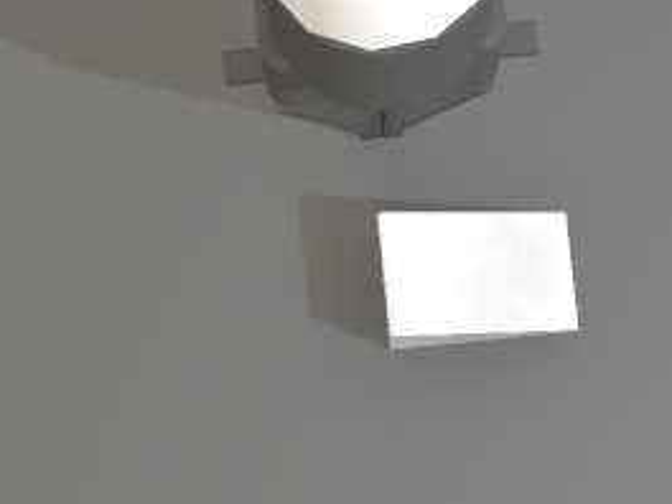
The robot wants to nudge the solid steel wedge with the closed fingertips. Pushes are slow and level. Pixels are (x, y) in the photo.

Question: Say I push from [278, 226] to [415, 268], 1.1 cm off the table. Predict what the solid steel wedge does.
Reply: It slides along with almost no turn.
